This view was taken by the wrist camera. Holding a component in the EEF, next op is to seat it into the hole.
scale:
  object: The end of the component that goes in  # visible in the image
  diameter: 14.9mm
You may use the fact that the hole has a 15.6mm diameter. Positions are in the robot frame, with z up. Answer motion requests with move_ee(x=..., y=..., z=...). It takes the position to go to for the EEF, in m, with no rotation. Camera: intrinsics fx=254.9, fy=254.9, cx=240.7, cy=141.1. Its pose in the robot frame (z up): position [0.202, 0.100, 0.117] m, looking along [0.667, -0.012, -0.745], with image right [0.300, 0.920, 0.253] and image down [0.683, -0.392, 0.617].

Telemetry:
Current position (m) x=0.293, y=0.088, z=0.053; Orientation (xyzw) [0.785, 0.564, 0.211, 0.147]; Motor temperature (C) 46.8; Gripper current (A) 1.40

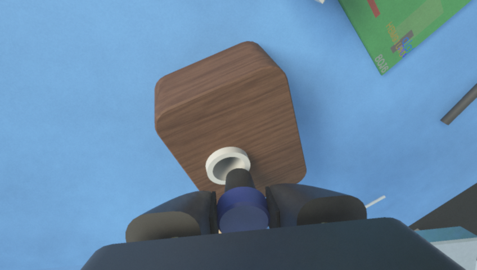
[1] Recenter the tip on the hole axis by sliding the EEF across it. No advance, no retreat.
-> move_ee(x=0.287, y=0.086, z=0.053)
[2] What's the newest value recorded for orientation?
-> [0.785, 0.564, 0.211, 0.147]
